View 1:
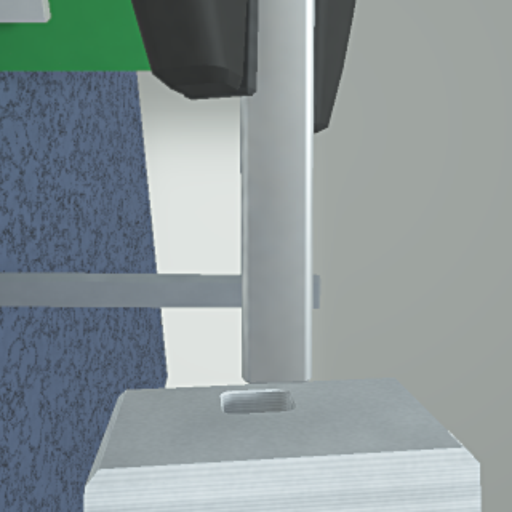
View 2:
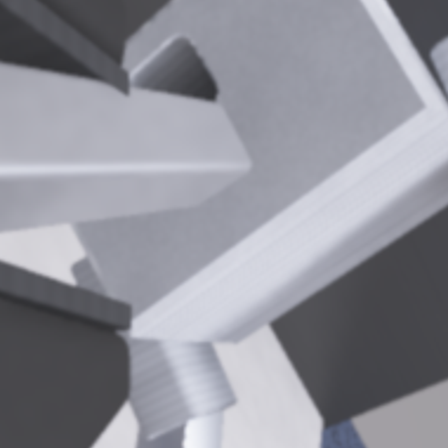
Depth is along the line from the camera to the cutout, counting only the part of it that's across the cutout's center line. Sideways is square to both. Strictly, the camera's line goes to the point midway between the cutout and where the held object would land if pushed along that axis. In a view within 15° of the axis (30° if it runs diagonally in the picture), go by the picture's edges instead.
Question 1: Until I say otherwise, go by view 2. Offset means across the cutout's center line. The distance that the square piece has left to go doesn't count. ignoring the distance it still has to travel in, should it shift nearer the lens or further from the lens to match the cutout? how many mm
further from the lens, 11.7 mm

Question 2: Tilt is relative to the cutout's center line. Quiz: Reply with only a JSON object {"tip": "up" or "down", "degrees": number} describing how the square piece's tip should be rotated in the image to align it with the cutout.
{"tip": "down", "degrees": 6}

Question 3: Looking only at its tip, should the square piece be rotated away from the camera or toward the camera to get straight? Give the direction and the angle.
Toward the camera, 10°

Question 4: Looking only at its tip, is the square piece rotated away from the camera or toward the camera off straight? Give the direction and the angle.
Away from the camera, 10°

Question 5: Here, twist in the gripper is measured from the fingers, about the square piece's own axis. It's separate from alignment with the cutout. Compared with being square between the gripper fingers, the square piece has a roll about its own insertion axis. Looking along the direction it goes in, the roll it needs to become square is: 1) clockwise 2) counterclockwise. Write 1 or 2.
1

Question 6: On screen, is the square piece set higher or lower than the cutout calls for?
lower

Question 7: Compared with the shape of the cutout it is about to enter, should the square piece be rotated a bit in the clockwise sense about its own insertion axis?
No
